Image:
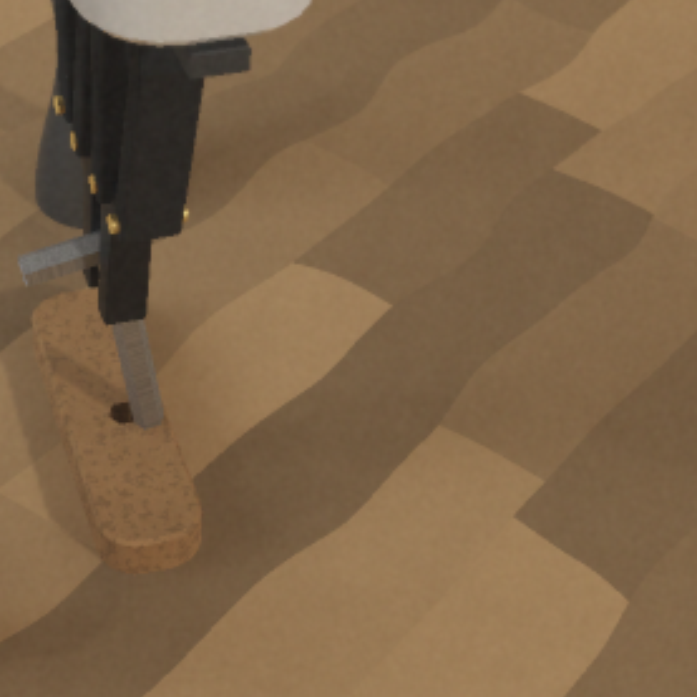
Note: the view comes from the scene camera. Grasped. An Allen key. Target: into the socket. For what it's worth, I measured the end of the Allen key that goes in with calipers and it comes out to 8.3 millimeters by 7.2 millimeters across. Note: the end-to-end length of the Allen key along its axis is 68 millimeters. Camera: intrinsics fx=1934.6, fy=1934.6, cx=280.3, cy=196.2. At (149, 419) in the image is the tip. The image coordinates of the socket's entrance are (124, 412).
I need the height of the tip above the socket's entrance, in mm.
1.1 mm
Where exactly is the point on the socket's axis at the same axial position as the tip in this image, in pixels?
(124, 410)
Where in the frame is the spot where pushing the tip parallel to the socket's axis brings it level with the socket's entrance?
(149, 422)
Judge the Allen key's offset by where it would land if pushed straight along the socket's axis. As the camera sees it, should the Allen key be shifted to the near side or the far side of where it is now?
the far side
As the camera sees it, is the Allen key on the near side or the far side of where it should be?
the near side
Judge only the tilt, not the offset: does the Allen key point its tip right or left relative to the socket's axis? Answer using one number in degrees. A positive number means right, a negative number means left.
9
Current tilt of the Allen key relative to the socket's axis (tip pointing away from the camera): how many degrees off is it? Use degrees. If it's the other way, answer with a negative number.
2
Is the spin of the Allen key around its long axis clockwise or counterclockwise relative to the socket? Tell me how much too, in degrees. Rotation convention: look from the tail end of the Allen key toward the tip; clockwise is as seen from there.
counterclockwise, 2 degrees
